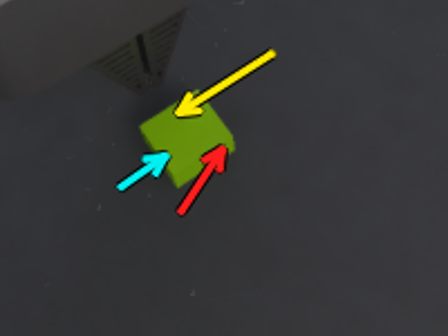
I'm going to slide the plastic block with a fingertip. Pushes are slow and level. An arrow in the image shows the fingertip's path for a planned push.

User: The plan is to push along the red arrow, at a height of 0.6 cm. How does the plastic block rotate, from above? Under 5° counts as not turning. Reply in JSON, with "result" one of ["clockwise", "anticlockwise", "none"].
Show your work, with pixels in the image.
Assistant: The push goes from [181, 211] to [222, 149].
In the image, it goes mostly up.
The center of mass is at [187, 138].
The push's line passes right of the center of mass.
Pushing up, right of the center of mass, turns it counterclockwise.
Answer: {"result": "anticlockwise"}
